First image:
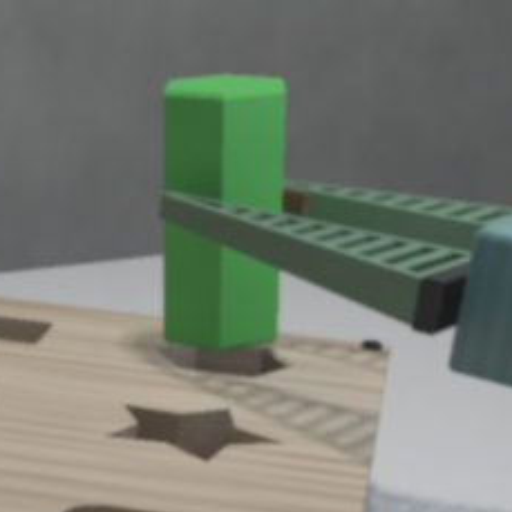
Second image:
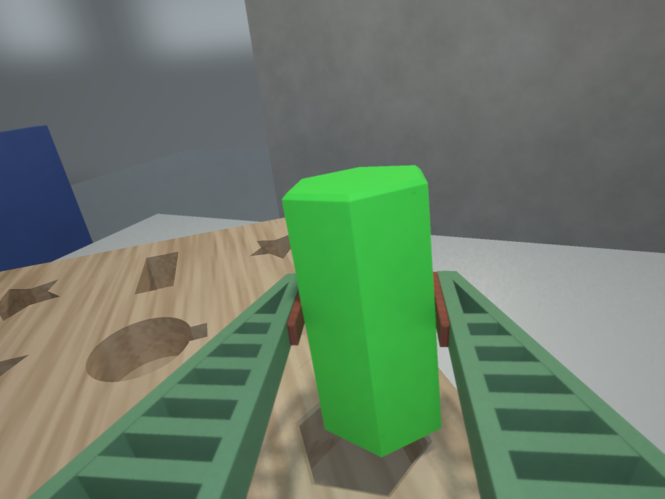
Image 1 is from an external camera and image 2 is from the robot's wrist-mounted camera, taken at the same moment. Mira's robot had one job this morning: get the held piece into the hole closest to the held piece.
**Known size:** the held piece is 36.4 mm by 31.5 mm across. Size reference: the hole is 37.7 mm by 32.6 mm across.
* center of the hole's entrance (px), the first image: (223, 356)
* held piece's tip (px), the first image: (221, 334)
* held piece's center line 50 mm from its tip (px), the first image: (223, 152)
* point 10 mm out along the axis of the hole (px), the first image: (228, 321)
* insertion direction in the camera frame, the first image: [-0.07, 0.90, 0.44]
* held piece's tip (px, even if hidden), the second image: (382, 407)
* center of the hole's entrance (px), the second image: (360, 431)
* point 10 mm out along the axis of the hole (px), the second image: (358, 406)
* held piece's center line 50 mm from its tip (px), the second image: (363, 248)
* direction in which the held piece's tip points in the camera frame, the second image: [0.14, 0.93, 0.34]
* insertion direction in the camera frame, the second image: [0.09, 0.90, 0.42]
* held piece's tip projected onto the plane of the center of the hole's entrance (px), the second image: (382, 417)
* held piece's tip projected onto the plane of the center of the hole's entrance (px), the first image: (219, 348)
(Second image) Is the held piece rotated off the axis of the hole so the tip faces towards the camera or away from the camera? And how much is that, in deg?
towards, 5.2°
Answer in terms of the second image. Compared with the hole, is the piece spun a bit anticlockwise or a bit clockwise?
clockwise
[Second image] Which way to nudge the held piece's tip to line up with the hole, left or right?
left
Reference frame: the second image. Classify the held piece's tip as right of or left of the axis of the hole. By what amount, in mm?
right, 7 mm
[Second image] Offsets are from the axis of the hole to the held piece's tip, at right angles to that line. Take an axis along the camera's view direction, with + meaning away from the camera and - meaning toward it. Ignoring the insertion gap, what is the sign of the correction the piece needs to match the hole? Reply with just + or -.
-
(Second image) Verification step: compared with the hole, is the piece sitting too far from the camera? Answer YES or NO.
YES
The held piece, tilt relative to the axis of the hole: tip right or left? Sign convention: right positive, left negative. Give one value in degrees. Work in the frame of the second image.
+2.9
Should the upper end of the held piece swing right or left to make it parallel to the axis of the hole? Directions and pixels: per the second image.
right
